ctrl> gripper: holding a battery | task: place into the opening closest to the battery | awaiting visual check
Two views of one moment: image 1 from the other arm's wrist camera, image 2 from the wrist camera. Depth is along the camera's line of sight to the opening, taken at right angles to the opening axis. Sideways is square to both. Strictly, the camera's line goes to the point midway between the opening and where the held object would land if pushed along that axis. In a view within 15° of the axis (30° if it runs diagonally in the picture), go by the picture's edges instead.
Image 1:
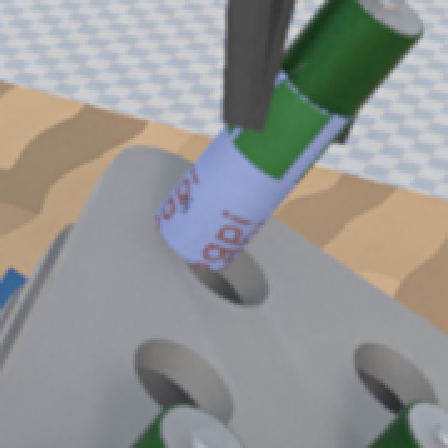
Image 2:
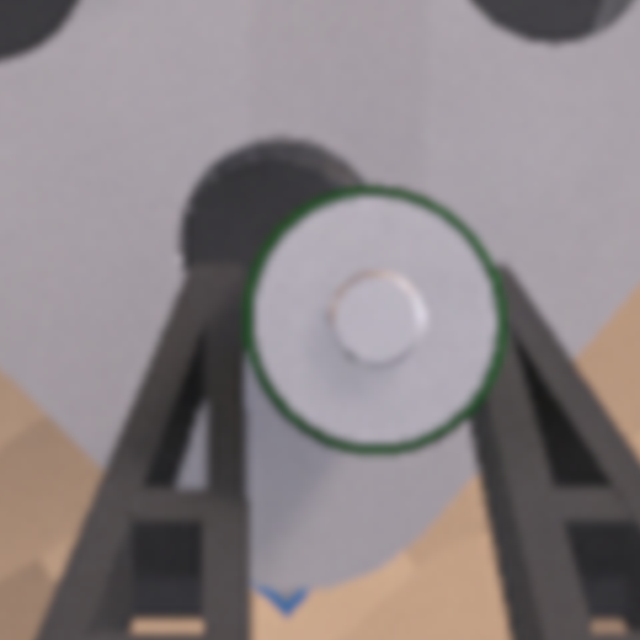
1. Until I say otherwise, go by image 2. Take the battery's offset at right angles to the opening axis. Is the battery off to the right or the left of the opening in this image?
The right

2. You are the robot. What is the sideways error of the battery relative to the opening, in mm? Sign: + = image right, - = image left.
+4 mm

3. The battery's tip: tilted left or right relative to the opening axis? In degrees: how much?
right, 1 deg

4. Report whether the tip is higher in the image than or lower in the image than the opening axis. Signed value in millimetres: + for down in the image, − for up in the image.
5

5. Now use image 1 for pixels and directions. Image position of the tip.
[192, 238]

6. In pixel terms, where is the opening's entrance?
[224, 266]

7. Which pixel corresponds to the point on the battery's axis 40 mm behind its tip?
[344, 53]

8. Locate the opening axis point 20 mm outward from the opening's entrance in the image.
[297, 178]

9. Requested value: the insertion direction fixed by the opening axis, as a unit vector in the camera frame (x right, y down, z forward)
[-0.51, 0.67, 0.54]

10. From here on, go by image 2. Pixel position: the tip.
[331, 309]

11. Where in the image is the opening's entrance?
[281, 240]

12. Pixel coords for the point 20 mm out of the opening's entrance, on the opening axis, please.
[291, 233]

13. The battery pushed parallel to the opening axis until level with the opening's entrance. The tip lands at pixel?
[331, 309]

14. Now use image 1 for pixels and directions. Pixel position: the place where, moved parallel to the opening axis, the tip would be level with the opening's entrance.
[191, 239]
